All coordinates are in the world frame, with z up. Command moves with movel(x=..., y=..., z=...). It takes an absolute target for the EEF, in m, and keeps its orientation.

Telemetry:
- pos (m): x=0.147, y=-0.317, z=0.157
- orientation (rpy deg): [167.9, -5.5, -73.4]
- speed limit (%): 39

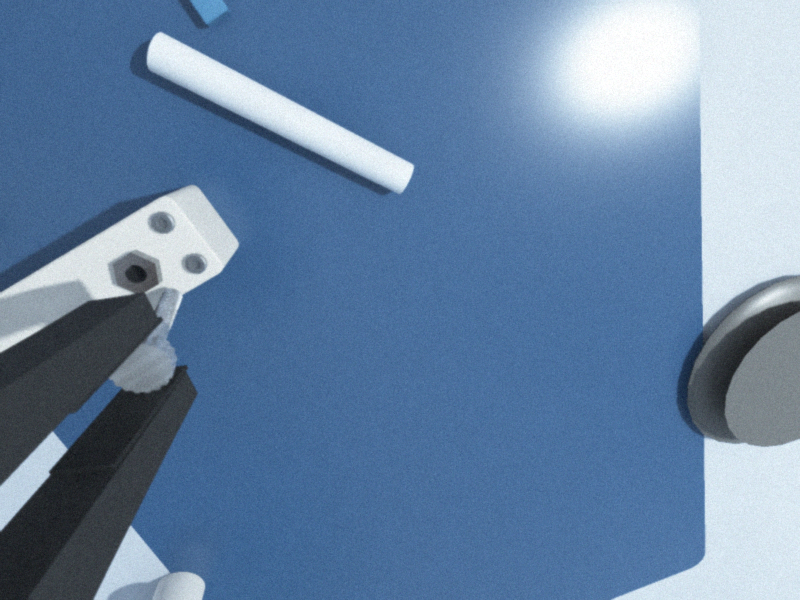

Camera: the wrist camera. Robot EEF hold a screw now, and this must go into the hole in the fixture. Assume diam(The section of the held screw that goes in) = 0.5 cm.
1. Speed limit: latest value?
39%
